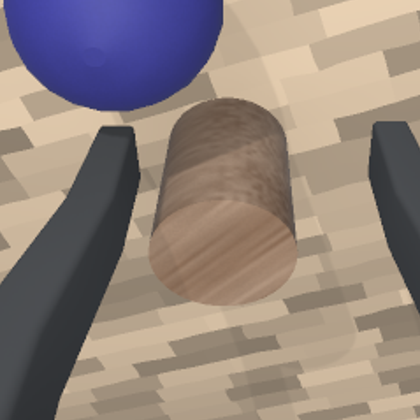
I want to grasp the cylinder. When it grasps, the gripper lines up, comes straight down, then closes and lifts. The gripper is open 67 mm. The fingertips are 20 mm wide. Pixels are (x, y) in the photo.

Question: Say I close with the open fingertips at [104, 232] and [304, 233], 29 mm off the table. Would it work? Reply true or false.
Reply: true
